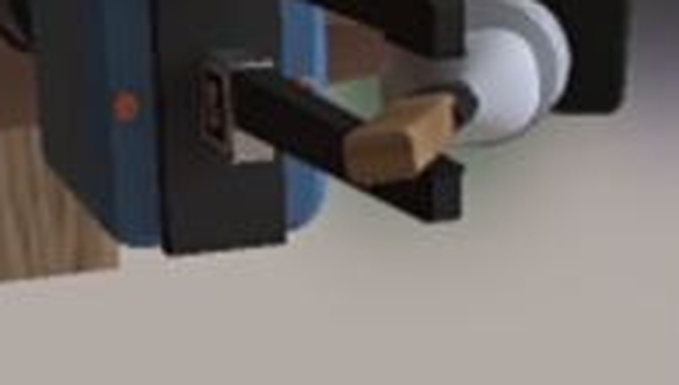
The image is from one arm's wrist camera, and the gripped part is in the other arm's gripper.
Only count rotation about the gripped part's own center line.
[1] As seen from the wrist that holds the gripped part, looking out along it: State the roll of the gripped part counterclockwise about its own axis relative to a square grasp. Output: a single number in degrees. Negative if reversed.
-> -10
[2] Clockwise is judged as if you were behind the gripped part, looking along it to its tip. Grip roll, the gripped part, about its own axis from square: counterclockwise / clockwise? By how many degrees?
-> clockwise, 10°
